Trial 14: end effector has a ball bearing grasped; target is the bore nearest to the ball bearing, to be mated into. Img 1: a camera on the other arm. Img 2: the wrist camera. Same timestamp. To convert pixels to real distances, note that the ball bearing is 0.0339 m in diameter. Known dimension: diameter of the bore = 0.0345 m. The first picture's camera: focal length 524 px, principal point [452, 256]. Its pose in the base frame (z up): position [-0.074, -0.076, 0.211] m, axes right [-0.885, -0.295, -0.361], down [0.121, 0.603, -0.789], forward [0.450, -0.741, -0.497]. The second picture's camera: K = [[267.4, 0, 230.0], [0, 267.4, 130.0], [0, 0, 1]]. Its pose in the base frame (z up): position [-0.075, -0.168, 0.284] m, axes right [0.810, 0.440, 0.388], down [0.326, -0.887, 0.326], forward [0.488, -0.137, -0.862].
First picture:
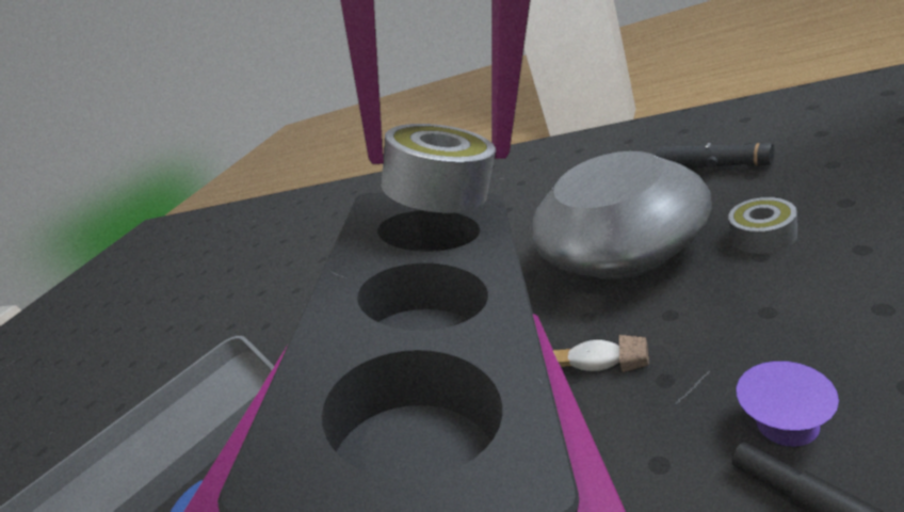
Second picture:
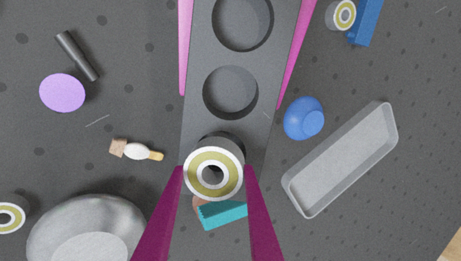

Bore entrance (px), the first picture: [428, 228]
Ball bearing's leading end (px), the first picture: [434, 189]
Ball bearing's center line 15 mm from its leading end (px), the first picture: [440, 143]
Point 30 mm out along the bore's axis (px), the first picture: [427, 140]
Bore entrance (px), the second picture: [220, 154]
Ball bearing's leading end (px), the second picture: [217, 162]
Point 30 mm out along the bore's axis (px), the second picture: [219, 179]
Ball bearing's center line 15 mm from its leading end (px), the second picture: [213, 173]
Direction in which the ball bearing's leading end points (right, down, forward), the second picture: [0.10, -0.31, 0.94]
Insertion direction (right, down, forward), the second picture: [-0.01, -0.38, 0.92]
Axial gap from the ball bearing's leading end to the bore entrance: 14.7 mm
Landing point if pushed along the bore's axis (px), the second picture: [217, 151]
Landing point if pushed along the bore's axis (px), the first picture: [434, 231]
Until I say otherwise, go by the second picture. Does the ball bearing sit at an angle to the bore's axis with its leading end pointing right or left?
Right
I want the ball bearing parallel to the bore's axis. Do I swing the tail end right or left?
Right
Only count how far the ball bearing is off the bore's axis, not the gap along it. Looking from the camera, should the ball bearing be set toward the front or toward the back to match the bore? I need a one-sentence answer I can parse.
It should be set toward the back.
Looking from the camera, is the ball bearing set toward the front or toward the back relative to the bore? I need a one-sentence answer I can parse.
It is set toward the front.
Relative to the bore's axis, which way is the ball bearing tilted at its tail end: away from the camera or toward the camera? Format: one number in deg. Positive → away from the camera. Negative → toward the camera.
-3.8
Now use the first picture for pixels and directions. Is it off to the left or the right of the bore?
right
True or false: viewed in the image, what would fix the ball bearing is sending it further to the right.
False
